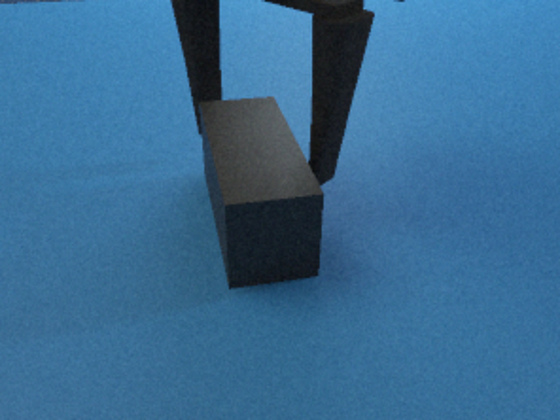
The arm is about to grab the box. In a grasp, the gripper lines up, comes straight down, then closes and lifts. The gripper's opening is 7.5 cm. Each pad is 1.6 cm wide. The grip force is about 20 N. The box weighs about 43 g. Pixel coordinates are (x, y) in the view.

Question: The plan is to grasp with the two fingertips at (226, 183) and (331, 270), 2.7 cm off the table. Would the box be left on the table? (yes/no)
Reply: yes
